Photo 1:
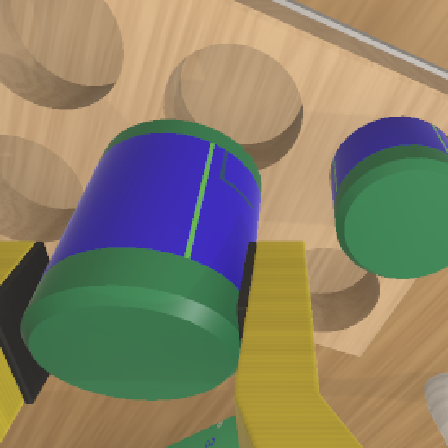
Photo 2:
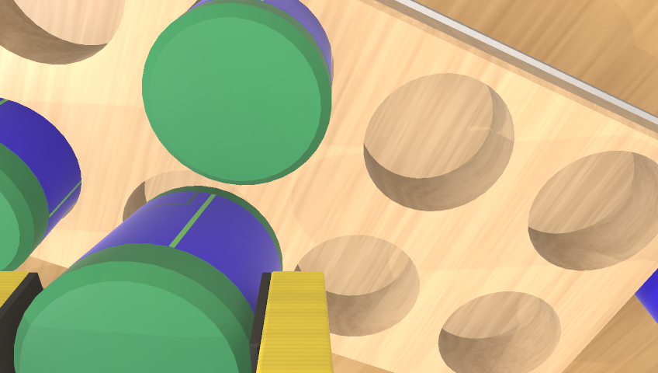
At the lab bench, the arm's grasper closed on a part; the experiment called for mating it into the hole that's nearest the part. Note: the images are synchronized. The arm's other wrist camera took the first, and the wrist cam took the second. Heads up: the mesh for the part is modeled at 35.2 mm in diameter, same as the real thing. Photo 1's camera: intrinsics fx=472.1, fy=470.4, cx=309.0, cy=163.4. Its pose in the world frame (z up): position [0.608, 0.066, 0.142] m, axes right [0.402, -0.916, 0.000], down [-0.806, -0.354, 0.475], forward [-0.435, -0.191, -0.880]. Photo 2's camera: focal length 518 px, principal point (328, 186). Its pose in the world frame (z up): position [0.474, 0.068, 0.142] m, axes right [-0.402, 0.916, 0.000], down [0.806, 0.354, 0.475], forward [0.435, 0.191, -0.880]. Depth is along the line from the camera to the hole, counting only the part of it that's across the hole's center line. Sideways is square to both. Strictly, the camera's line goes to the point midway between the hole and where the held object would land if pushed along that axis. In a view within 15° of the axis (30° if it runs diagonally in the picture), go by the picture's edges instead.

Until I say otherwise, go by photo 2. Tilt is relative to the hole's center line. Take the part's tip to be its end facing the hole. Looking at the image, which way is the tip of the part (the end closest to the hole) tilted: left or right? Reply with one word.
right
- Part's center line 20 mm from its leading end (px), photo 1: (165, 246)
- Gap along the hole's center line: 21.7 mm

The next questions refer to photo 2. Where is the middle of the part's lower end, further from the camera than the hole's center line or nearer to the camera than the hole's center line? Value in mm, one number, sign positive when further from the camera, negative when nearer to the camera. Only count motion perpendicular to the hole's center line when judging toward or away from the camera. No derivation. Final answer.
-9.7
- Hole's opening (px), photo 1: (233, 112)
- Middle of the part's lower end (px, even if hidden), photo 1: (184, 176)
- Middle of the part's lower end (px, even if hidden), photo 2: (204, 260)
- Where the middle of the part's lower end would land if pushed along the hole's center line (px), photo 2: (222, 209)
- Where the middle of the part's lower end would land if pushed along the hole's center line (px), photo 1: (203, 136)
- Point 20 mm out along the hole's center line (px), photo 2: (172, 279)
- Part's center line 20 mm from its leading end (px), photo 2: (177, 303)
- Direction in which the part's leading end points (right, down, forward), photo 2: [0.01, -0.27, 0.96]

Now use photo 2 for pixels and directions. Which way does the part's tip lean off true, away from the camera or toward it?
Away

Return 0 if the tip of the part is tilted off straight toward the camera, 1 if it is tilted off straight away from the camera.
1
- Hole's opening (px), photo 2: (192, 231)

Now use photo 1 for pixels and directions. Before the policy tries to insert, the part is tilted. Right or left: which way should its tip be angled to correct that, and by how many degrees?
Right, 6 degrees

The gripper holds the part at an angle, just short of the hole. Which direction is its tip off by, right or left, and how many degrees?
Left, 6 degrees
